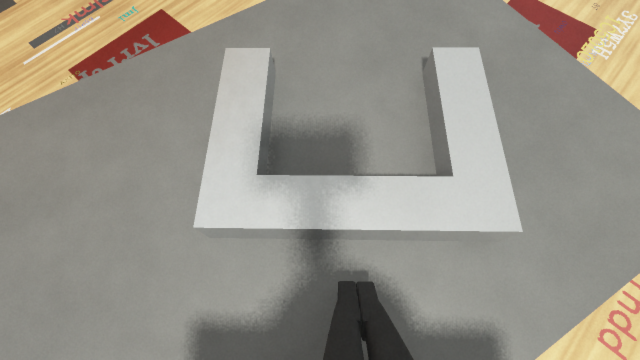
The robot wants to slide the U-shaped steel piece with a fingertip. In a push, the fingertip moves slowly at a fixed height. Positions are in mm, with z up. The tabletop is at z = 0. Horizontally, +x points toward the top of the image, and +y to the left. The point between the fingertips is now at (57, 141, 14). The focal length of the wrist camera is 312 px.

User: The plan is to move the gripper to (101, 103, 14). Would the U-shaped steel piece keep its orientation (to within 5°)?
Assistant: No.

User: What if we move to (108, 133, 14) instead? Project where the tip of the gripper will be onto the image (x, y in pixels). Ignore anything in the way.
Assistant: (366, 184)

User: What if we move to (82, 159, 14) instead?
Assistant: (314, 235)

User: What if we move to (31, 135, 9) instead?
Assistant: (369, 352)

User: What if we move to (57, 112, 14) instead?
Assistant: (419, 290)

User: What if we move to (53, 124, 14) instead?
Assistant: (392, 297)
